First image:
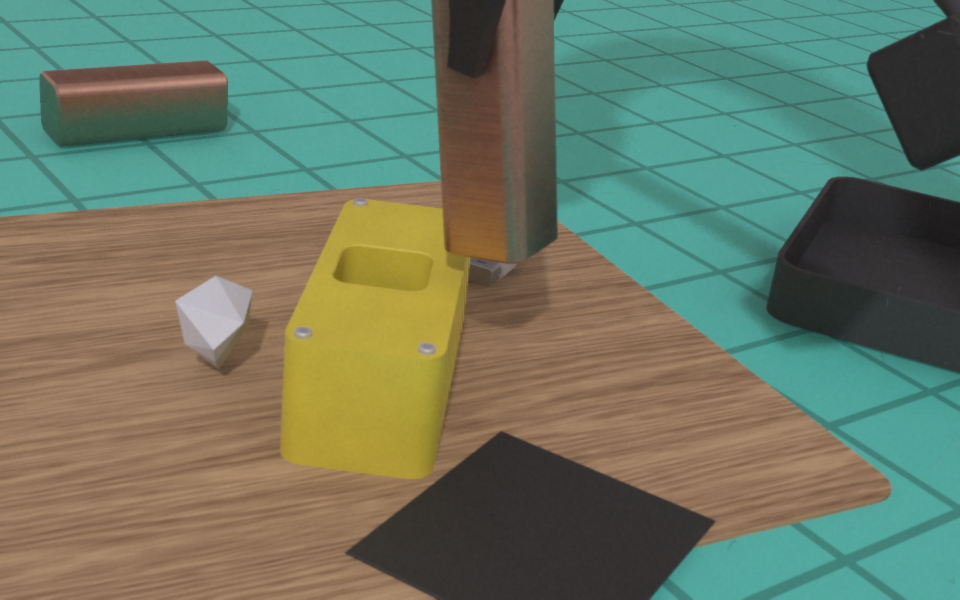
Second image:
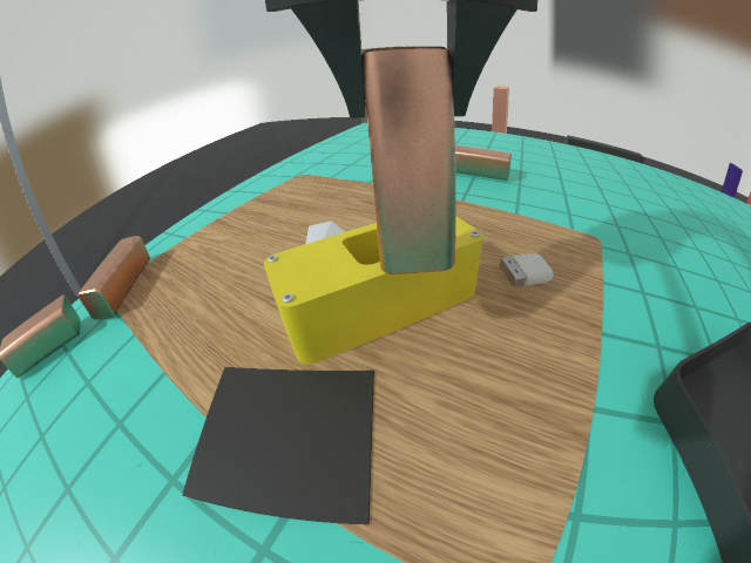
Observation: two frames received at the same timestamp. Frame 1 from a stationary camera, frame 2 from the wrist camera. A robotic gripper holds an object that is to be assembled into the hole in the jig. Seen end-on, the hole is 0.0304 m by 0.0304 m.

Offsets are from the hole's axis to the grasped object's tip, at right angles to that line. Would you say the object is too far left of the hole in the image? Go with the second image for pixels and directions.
No

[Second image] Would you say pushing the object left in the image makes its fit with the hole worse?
No

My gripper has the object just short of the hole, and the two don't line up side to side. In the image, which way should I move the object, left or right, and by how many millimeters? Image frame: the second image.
Left, 18 mm

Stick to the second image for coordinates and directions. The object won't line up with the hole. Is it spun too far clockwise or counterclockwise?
It's spun 26° too far clockwise.

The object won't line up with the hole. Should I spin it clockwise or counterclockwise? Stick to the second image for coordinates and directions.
Spin it 26° counterclockwise.

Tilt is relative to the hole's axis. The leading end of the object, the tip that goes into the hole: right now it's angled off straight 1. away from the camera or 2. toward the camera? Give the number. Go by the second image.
2

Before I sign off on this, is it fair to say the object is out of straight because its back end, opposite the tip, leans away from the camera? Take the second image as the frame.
Yes

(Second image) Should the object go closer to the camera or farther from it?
Farther

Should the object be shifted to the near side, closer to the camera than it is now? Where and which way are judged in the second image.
No
